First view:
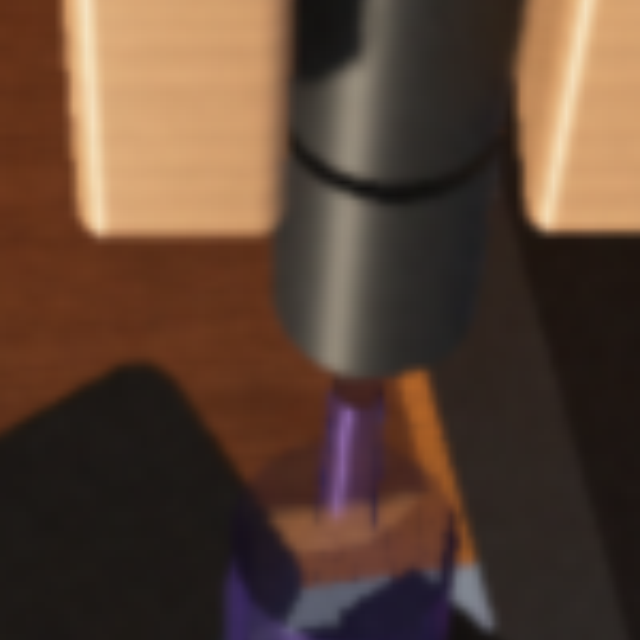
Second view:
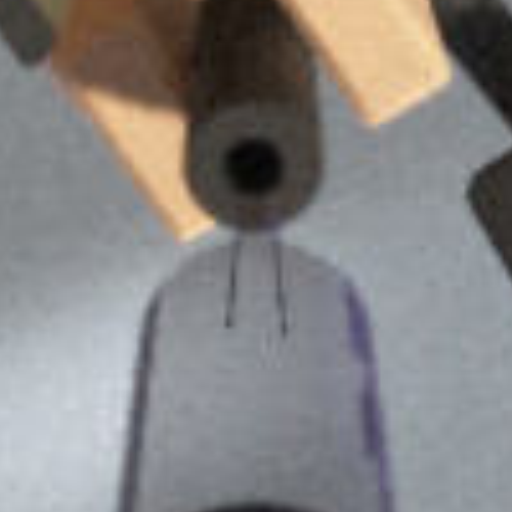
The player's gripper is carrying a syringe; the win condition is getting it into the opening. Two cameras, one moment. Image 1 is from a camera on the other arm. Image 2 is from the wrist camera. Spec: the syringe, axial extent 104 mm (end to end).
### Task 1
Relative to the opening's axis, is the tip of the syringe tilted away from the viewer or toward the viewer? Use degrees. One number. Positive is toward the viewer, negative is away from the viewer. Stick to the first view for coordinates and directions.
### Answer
0
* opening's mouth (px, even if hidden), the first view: (374, 292)
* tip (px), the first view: (358, 387)
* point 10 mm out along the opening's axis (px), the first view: (366, 383)
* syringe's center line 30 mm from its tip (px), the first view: (338, 607)
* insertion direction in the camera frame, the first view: [0.07, -0.49, -0.87]
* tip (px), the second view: (256, 219)
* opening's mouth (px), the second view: (253, 167)
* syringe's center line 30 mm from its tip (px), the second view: (256, 438)
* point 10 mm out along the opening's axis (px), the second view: (253, 219)
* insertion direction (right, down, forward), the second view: [0.00, -0.19, 0.98]
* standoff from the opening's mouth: 10.9 mm
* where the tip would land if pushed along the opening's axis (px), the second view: (256, 162)
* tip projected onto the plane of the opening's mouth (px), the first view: (366, 289)
